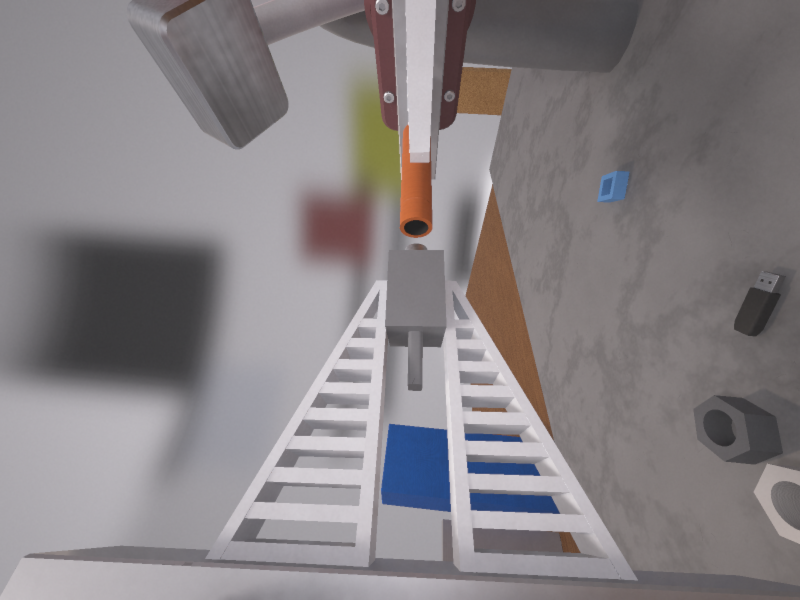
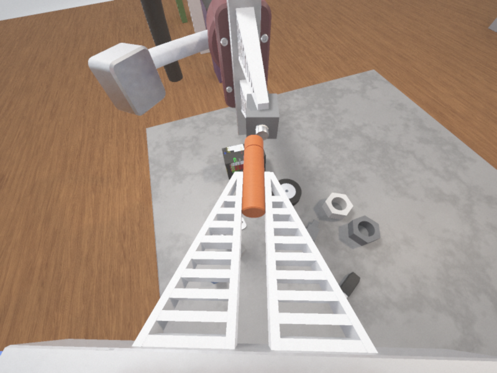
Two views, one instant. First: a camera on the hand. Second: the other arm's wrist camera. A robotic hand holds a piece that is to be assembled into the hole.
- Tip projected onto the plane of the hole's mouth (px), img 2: (262, 142)
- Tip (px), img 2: (262, 135)
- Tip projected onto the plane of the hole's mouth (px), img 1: (416, 236)
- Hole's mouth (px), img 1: (416, 227)
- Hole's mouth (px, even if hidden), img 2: (253, 142)
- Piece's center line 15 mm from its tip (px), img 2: (261, 118)
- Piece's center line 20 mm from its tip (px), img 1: (415, 309)
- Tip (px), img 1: (416, 249)
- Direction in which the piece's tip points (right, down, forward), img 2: [-0.02, 0.83, -0.56]
